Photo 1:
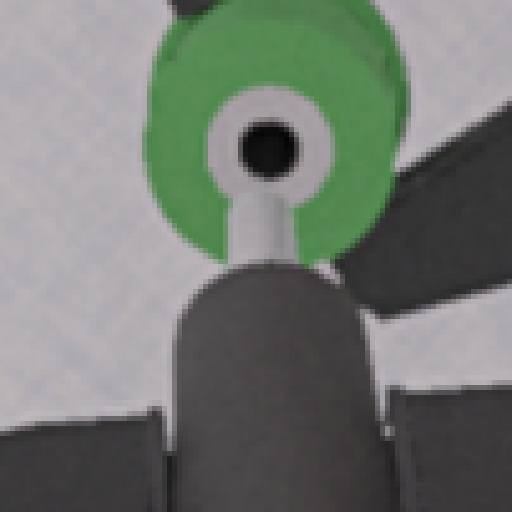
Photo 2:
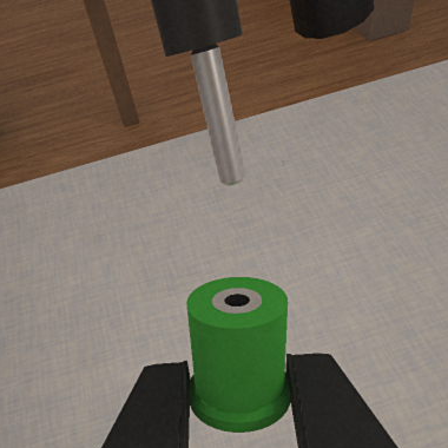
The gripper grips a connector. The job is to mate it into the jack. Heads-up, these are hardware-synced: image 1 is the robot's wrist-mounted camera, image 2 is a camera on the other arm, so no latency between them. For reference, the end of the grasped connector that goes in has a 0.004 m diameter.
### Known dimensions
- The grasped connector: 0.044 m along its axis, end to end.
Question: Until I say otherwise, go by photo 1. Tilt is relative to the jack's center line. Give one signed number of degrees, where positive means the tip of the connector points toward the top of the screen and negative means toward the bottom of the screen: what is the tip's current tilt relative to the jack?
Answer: 10
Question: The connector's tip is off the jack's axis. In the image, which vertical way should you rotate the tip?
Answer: Down
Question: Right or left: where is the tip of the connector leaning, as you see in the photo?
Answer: left
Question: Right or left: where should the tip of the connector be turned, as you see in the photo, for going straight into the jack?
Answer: right
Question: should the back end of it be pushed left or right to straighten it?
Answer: left
